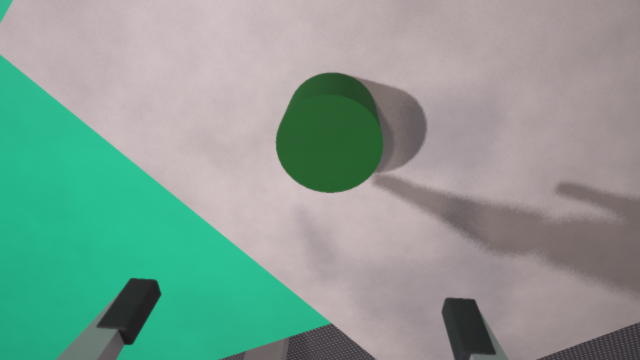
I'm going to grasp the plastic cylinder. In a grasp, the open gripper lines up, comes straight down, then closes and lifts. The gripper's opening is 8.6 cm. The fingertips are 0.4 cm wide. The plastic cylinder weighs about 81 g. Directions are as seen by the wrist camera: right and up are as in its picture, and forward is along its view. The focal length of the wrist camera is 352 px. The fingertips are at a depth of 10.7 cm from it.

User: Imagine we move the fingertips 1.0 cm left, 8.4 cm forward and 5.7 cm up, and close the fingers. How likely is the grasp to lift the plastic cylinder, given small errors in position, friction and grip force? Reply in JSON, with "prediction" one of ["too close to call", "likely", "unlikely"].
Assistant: {"prediction": "unlikely"}

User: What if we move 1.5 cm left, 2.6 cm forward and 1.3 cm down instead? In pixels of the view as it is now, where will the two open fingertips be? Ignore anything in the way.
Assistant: [153, 299] and [378, 313]

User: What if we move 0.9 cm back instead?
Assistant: [145, 296] and [454, 316]
